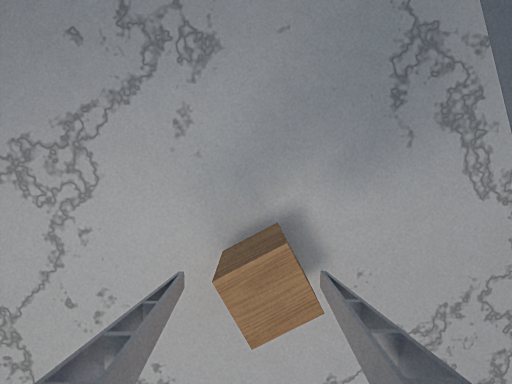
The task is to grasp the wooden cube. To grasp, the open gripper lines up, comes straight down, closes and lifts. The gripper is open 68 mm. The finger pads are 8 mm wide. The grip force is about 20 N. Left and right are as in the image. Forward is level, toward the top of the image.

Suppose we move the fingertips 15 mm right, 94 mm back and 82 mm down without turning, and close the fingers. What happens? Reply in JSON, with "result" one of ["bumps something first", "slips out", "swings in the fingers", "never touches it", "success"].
{"result": "never touches it"}

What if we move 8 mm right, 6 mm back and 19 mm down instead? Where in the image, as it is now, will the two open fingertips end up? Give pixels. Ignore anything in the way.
(207, 273) and (322, 272)

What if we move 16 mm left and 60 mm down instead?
(186, 240) and (276, 240)

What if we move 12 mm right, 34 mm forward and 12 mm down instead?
(212, 208) and (338, 208)

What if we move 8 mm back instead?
(185, 295) and (319, 294)

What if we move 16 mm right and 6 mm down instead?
(217, 273) and (346, 272)

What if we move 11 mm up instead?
(176, 292) and (327, 291)

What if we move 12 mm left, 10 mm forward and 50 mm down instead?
(187, 231) and (282, 231)

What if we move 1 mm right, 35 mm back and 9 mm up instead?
(183, 359) and (325, 357)
